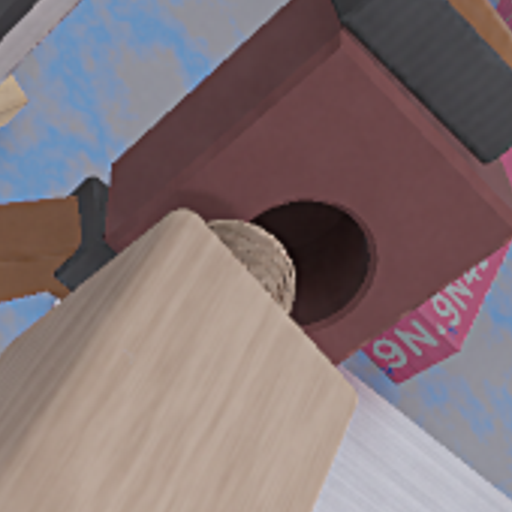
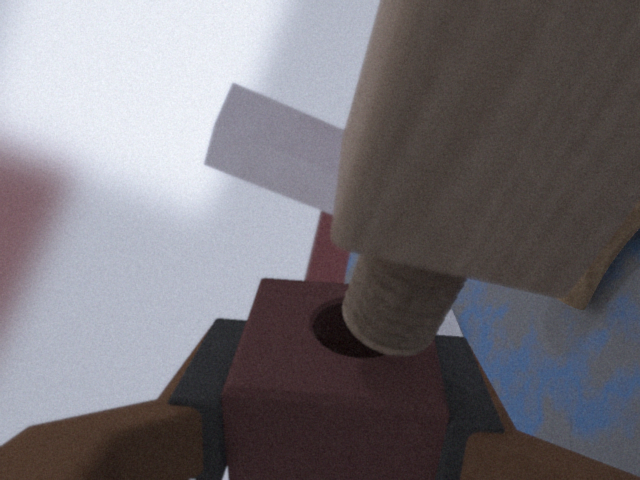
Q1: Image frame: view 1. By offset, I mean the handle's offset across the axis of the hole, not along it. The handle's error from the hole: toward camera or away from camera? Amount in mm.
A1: Toward camera, 3.5 mm.
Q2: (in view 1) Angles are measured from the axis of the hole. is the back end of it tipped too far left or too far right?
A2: left
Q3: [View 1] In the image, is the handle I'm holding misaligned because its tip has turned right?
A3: Yes
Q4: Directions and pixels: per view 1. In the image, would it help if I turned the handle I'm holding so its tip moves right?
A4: No
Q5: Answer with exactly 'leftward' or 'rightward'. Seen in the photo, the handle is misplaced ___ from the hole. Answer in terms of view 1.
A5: leftward
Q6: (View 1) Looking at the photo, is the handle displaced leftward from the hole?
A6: Yes
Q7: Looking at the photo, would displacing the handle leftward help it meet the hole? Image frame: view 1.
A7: No
